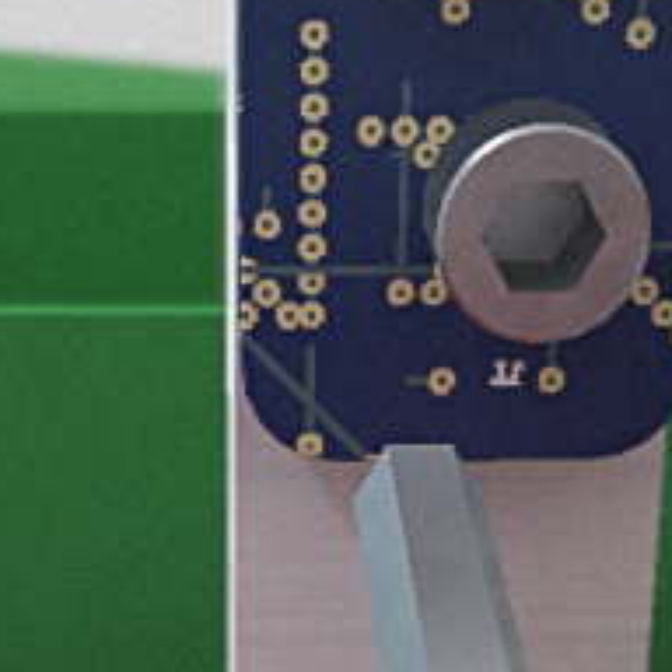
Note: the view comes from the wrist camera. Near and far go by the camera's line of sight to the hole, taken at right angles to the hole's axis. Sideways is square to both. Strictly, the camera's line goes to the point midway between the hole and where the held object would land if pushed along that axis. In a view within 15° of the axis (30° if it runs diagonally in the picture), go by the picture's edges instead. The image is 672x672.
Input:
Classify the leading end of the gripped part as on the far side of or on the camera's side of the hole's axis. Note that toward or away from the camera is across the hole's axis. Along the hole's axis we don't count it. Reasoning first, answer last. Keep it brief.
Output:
Tip at (417, 495), hole at (544, 236)
Gap along the axis ≈ 26.5 mm
Pushed straight in, it lands at (386, 380)
Its miss has a component of 67.5 px away from the camera
Scale that way ≈ 13.87 px/mm
Offset = 67.5 / 13.87 = 4.9 mm
Final answer: far side
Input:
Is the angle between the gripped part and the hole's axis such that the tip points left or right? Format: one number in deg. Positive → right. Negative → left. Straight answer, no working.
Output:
2
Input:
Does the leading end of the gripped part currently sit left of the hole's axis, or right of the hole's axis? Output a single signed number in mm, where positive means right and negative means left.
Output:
-14.0
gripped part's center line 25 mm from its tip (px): (450, 655)
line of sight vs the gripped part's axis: 21°
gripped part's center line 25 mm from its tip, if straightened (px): (456, 639)
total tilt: 2°
